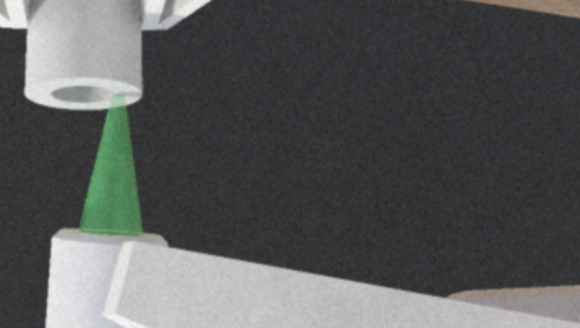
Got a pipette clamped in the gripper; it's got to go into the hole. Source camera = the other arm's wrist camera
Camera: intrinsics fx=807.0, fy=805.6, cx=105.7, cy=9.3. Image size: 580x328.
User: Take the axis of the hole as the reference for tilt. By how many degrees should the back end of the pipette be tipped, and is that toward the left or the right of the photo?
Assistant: 3°, toward the right.

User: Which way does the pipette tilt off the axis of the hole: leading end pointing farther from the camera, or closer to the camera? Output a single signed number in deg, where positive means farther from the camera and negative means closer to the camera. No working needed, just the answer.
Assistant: -9

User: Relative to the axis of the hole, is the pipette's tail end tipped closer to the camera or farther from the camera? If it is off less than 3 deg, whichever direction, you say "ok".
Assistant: Farther

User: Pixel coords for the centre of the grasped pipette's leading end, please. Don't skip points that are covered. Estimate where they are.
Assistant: x=118, y=95

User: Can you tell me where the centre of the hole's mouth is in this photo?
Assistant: x=83, y=94

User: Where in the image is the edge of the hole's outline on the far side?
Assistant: x=84, y=103

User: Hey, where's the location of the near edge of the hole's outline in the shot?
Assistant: x=83, y=85

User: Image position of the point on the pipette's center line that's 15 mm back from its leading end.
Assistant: x=112, y=198

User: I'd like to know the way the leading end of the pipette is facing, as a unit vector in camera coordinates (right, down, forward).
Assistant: [0.06, -0.98, 0.21]

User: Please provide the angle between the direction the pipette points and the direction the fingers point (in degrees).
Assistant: 73

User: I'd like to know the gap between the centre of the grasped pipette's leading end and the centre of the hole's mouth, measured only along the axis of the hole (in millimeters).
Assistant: 0.3

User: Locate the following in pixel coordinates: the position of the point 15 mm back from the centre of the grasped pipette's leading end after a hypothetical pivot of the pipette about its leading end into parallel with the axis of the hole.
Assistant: x=118, y=197
